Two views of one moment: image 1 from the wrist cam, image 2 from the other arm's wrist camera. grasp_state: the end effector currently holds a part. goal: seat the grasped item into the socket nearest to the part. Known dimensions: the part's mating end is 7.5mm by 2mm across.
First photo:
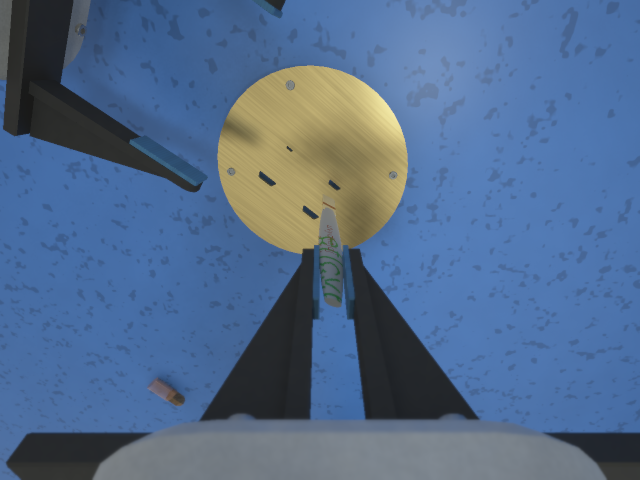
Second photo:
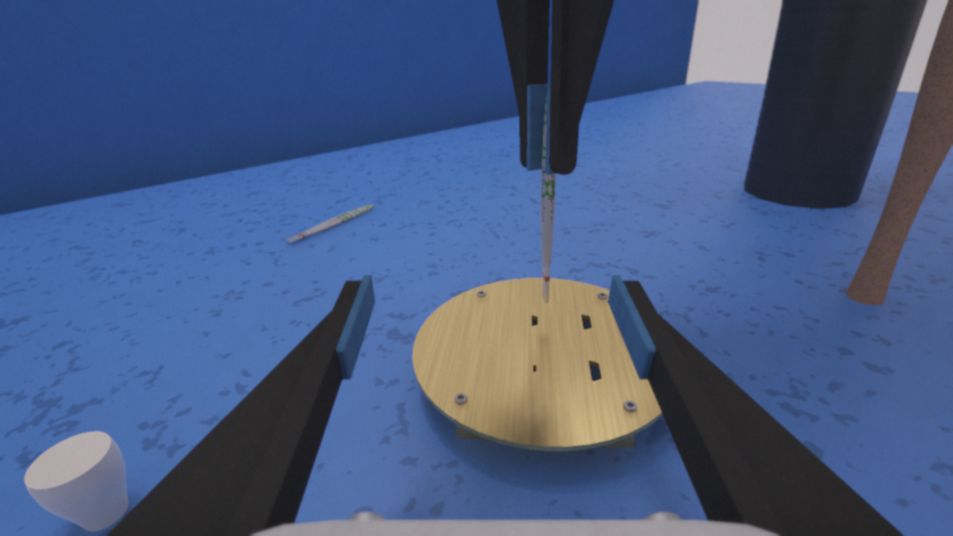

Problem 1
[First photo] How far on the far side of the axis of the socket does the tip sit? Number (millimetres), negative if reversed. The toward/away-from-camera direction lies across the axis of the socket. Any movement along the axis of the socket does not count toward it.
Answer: 4.1

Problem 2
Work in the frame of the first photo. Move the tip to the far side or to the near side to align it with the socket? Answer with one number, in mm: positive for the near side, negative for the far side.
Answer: 4.1

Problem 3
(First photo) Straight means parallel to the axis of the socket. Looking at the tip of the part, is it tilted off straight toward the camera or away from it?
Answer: Toward

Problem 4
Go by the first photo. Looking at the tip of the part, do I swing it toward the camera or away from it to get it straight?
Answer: Away

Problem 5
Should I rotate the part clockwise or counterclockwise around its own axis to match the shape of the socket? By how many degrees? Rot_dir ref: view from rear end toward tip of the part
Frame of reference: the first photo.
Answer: Clockwise, 9°

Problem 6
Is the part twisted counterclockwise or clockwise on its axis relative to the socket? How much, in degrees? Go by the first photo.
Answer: Counterclockwise, 9°

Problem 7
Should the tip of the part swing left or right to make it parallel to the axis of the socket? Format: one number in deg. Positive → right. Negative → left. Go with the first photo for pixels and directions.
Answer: 6

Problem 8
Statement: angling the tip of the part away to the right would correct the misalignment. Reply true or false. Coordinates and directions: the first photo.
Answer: true
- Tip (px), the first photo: [327, 198]
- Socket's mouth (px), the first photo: [334, 185]
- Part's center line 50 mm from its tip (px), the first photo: [330, 248]
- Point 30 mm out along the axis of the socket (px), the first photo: [330, 205]
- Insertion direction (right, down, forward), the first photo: [0.09, -0.46, 0.88]
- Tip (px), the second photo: [545, 299]
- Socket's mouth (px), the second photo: [534, 320]
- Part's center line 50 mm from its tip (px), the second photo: [548, 184]
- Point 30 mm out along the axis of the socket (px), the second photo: [535, 260]
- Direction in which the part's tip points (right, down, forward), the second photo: [0.03, 0.93, 0.36]
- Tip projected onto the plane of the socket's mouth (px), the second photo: [545, 320]
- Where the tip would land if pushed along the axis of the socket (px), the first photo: [329, 191]

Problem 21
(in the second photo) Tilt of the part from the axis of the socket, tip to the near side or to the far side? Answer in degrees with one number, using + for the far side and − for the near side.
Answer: -7

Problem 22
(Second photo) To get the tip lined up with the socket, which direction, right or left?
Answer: Left

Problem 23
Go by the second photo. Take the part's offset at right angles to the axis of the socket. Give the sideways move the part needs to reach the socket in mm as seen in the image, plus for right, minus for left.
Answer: -4.6 mm
